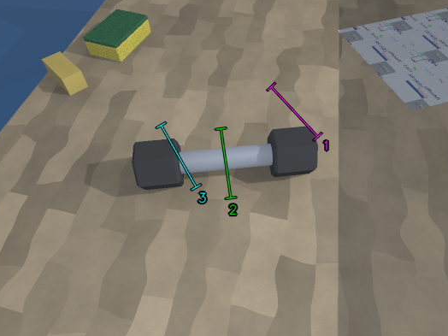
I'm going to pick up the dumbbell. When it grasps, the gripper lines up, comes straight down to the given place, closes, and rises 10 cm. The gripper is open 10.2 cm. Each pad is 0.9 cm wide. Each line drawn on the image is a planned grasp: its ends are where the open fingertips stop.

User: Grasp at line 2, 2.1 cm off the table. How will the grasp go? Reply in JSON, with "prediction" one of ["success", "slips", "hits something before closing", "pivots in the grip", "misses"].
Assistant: {"prediction": "success"}
